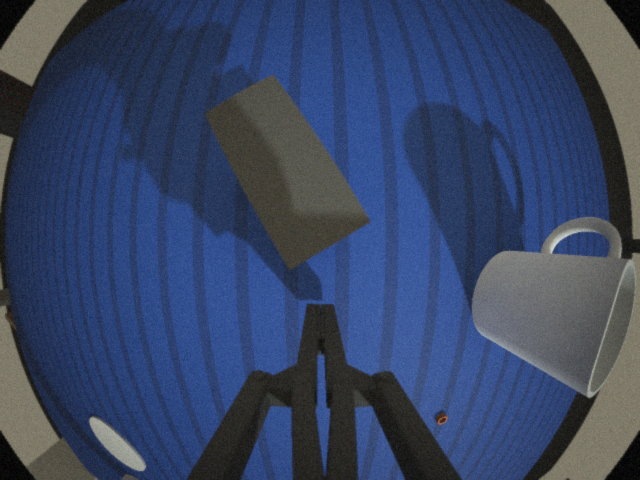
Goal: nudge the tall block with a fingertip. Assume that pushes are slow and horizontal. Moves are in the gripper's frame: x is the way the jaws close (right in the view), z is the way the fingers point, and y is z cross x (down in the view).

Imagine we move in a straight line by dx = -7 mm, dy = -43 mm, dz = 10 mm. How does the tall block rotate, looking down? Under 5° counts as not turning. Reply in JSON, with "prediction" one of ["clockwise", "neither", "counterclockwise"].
{"prediction": "neither"}

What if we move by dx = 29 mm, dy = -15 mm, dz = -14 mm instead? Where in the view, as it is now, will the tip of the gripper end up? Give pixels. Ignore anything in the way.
[378, 300]

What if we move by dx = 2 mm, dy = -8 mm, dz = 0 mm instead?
[323, 299]

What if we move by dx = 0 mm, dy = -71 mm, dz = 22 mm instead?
[322, 183]

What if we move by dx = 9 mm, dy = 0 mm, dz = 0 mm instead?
[336, 312]
